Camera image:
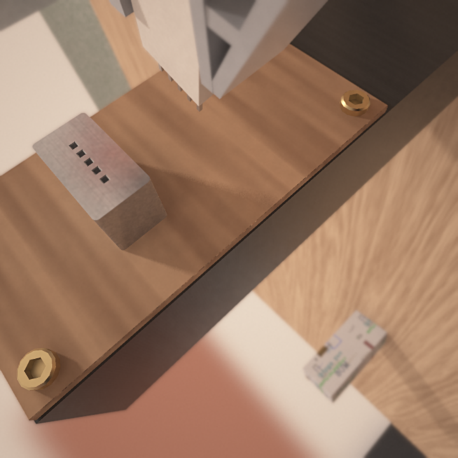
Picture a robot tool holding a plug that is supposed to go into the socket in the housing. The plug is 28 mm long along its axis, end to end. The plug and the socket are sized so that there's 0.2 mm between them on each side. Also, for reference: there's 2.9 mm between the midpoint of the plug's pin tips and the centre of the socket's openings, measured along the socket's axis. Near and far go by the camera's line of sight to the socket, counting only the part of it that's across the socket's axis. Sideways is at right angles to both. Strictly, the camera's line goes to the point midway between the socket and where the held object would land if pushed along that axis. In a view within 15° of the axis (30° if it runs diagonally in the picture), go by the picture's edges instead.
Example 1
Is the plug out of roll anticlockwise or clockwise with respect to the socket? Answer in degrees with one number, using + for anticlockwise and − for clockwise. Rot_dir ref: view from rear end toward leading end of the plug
1
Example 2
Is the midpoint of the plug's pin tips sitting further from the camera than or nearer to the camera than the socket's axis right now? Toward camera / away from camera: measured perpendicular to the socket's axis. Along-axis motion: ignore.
further
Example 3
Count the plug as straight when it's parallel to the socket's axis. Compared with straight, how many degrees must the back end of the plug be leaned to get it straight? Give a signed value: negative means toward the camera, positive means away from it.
+20°
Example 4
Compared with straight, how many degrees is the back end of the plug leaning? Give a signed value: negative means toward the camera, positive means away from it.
-20°
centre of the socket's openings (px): [88, 161]
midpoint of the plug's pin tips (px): [180, 89]
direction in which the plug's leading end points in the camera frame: [-0.09, 0.12, 0.99]
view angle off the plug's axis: 29°
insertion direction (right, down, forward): [0.05, 0.43, 0.90]
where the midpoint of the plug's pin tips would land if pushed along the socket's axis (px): [183, 101]
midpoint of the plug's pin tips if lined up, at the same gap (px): [81, 151]
